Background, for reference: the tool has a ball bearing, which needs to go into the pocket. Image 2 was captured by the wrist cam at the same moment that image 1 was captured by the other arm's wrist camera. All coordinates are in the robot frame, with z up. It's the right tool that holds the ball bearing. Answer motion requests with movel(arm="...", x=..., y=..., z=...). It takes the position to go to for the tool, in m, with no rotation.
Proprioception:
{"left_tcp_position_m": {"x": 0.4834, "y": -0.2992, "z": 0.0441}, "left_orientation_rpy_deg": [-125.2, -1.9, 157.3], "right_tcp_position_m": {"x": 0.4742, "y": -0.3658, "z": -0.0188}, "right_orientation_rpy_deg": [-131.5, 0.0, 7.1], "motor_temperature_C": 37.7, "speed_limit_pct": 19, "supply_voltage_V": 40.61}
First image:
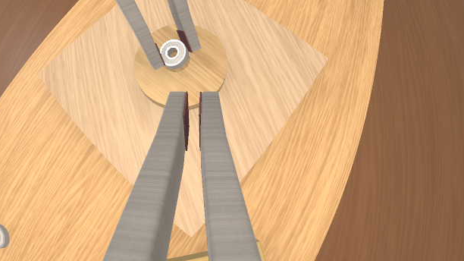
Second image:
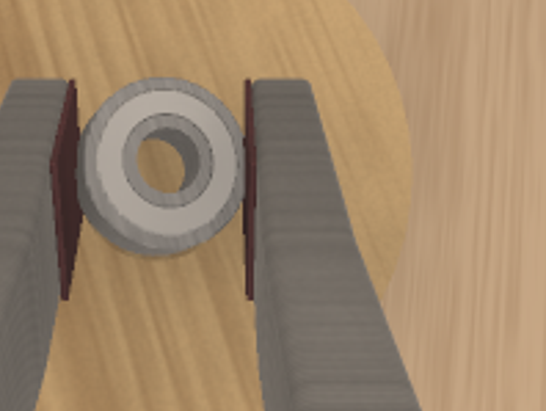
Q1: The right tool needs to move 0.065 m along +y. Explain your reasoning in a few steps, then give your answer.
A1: Now at {"x": 0.4742, "y": -0.3658, "z": -0.0188}
Move by {"x": 0.0000, "y": 0.0650, "z": 0.0000}
x: 0.4742 + 0.0000 = 0.4742
y: -0.3658 + 0.0650 = -0.3008
z: -0.0188 + 0.0000 = -0.0188
=> movel(arm="right", x=0.4742, y=-0.3008, z=-0.0188)
